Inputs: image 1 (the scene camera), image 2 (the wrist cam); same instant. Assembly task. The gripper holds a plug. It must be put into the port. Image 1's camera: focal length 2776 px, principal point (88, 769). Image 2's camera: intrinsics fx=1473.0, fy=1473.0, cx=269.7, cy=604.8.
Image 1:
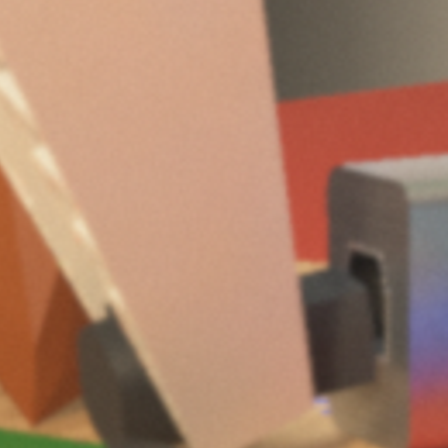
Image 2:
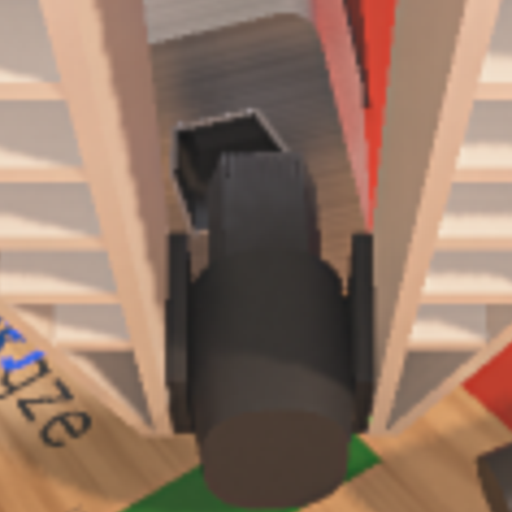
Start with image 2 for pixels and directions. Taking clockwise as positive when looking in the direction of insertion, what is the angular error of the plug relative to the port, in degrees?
14°
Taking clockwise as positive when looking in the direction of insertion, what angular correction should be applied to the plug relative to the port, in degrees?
-14°
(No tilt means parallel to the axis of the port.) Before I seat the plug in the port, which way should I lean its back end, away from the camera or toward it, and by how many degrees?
Toward the camera, by 9 degrees.
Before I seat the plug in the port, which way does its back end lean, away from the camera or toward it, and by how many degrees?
Away from the camera, by 9 degrees.
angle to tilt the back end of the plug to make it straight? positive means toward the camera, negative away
+9°
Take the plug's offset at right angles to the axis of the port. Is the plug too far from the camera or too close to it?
Too far from the camera, by 0.8 mm.
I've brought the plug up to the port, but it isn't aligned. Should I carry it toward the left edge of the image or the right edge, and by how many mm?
The left edge, 3.6 mm
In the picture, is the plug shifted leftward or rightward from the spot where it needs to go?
It's shifted rightward.
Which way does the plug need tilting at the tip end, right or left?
Right
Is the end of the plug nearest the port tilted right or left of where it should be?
left
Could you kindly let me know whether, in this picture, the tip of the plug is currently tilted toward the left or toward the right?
The tip is tilted toward the left.
